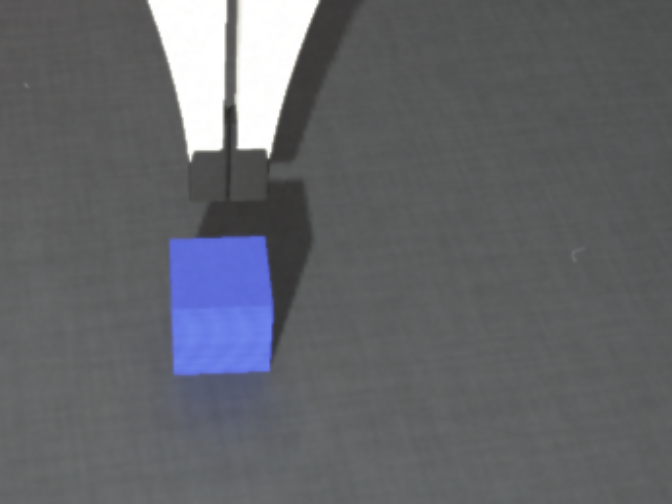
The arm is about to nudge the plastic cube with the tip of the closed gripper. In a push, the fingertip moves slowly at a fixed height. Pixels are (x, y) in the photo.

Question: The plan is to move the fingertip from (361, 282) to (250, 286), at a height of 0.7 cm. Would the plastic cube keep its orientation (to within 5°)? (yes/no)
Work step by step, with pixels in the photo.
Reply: In the photo, it goes mostly left.
The center of mass is at (219, 305). Projected to the push's height, it's at (219, 317).
The push's line passes above the center of mass.
Pushing left, above the center of mass, turns it counterclockwise.
Answer: no
